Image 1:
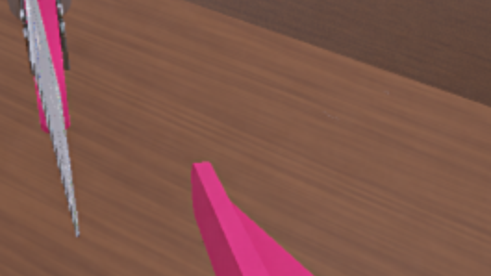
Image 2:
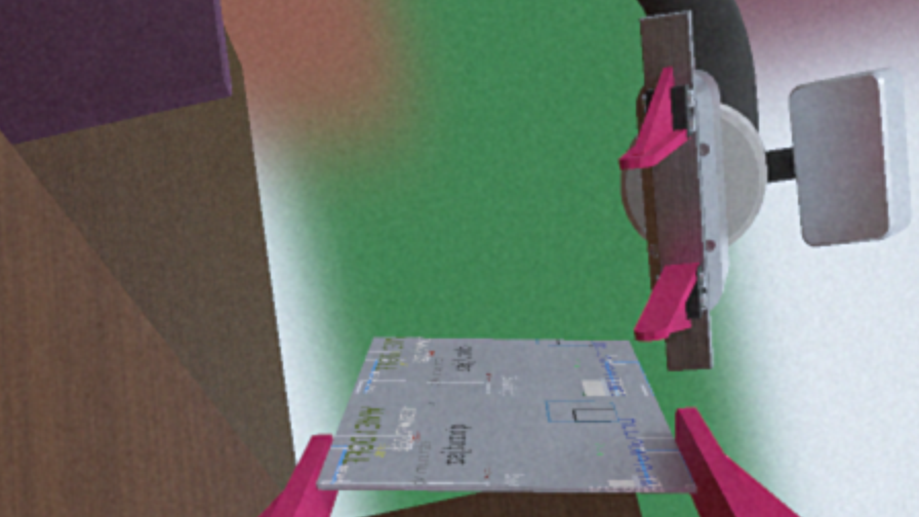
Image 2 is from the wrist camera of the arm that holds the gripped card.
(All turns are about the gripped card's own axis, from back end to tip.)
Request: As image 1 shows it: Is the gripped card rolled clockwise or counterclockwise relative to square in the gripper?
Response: Counterclockwise

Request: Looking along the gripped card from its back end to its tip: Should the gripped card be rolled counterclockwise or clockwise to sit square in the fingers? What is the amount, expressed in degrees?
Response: Counterclockwise, 5°

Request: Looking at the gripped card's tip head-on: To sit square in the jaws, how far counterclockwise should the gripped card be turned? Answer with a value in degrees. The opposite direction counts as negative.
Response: -5
